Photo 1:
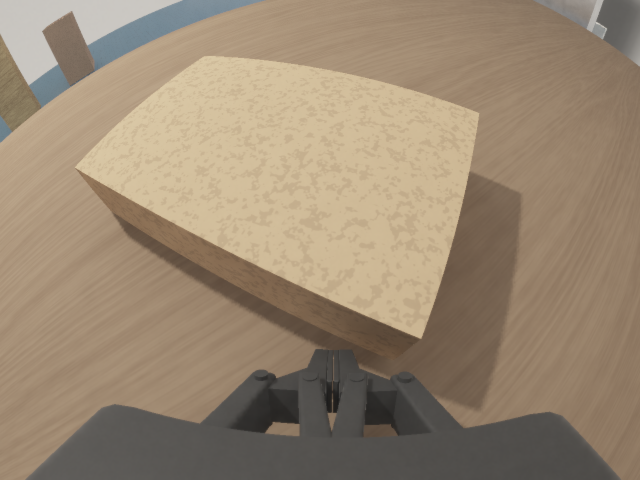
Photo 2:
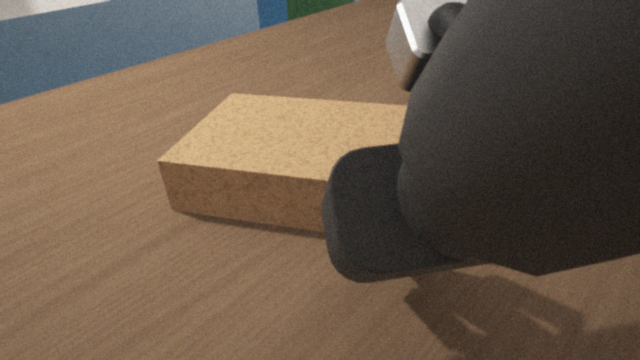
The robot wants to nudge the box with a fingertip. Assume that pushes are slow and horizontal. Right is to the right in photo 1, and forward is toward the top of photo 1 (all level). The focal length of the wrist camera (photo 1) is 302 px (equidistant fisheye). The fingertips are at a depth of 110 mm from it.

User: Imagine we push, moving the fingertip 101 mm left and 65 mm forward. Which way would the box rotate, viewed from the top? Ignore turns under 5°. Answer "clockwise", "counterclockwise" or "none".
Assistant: none

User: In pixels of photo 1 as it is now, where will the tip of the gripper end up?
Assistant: (145, 230)
